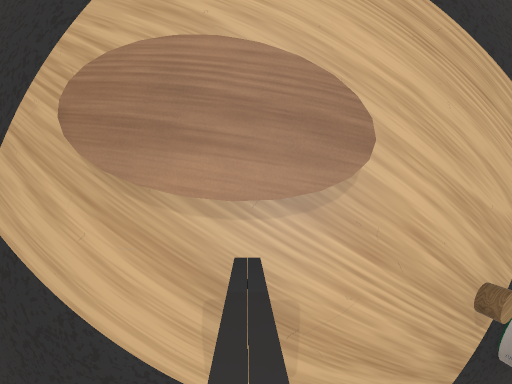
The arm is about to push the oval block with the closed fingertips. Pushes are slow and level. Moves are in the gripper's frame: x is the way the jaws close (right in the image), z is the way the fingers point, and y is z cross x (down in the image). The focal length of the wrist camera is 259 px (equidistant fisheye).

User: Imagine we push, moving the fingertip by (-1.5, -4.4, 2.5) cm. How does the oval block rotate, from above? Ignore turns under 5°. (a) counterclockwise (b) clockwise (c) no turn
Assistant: c

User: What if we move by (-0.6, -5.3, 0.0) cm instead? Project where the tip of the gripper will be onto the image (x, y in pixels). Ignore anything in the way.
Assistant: (229, 149)
